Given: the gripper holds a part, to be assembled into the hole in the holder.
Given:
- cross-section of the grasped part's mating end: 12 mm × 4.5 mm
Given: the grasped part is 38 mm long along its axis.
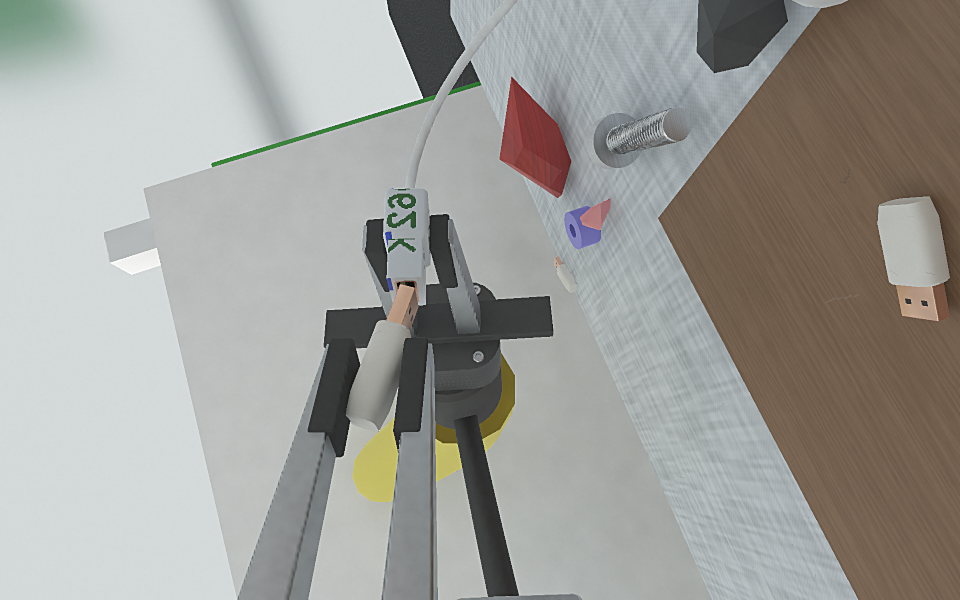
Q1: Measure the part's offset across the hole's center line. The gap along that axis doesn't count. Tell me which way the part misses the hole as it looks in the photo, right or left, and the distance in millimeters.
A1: Right, 0.8 millimeters
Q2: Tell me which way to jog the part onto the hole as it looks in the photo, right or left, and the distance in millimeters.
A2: Left, 0.8 millimeters
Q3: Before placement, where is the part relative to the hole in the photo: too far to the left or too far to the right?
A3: It's too far to the right.
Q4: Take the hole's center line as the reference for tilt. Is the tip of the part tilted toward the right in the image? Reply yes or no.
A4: yes
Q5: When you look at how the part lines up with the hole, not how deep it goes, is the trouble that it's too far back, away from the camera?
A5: No
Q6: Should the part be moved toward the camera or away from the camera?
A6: away from the camera
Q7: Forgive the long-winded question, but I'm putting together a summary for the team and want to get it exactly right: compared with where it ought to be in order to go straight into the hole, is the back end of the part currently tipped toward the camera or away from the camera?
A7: Away
